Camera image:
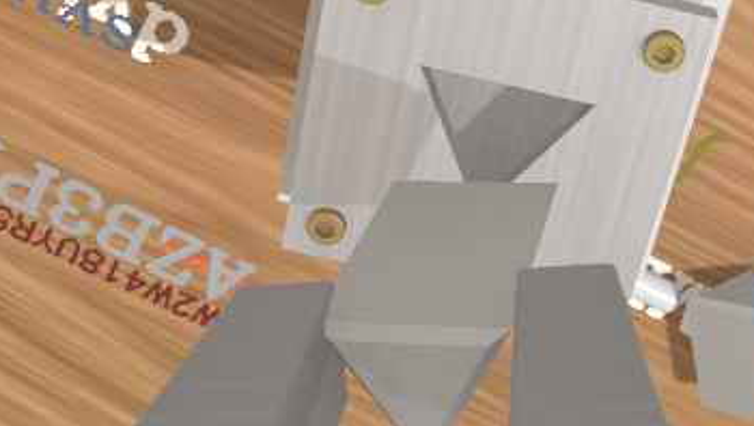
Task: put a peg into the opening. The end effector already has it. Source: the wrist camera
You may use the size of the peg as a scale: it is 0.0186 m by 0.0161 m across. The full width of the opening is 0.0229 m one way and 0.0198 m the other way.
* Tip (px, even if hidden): x=481, y=219
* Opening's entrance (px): x=497, y=130
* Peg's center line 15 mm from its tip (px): x=450, y=293
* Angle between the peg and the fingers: 13°
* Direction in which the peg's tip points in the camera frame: [0.15, -0.37, 0.92]
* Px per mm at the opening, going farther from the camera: 6.9
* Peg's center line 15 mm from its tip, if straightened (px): x=467, y=297
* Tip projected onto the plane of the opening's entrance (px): x=497, y=130
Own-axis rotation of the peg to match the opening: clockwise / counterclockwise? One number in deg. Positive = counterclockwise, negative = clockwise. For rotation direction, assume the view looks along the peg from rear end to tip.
-17
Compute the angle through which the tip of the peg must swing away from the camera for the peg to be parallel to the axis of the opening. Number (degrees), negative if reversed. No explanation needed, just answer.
-1
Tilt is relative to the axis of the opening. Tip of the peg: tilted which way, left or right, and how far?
7° to the right
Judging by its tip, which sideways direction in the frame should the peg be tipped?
Left
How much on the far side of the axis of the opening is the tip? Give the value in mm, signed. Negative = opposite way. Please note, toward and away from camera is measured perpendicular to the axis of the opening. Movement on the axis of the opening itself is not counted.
0.1
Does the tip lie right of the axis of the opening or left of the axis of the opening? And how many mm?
0.0 mm
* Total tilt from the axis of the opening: 7°
